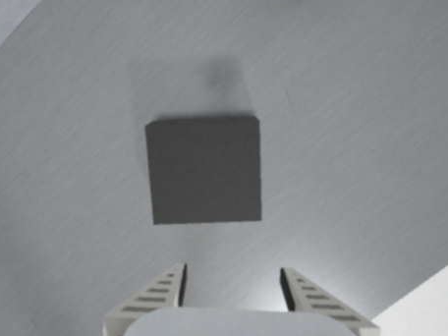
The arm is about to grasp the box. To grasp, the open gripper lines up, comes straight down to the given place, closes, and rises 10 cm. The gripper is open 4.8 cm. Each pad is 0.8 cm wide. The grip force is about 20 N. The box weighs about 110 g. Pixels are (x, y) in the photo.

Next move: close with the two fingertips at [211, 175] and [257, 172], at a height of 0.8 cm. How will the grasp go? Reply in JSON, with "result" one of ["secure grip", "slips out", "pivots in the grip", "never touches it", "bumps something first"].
{"result": "bumps something first"}
